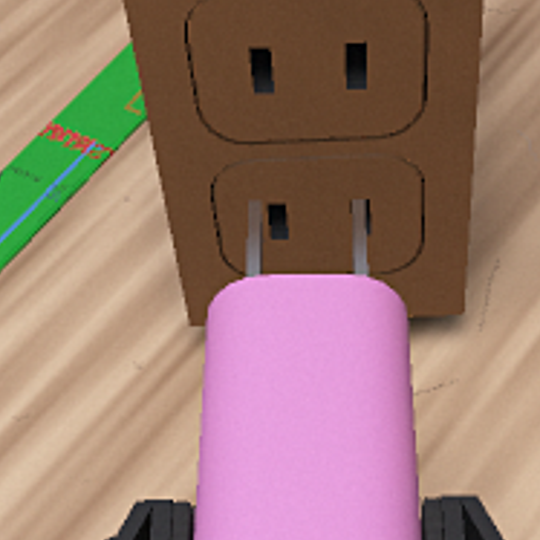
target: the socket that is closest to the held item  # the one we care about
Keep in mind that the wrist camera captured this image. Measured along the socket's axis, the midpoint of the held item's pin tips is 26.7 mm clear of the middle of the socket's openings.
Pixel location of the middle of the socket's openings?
[308, 68]
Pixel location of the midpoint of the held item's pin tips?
[307, 217]
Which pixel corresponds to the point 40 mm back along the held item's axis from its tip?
[308, 468]
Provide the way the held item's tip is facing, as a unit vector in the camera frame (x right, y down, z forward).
[-0.01, -0.81, 0.59]
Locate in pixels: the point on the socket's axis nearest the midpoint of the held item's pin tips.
[310, 212]
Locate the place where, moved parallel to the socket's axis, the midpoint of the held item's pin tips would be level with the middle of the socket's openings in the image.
[305, 73]
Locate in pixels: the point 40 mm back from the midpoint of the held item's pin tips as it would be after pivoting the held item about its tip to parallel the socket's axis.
[310, 485]
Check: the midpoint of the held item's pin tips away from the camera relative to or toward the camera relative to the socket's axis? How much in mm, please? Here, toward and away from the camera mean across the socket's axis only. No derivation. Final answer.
away, 1 mm
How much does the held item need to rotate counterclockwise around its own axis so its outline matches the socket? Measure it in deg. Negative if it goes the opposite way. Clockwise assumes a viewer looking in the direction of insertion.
2.3
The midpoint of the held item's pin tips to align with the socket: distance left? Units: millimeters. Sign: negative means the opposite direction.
0
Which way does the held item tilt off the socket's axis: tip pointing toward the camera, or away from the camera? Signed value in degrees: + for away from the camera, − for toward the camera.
4.4
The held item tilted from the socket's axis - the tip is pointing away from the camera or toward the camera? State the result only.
away
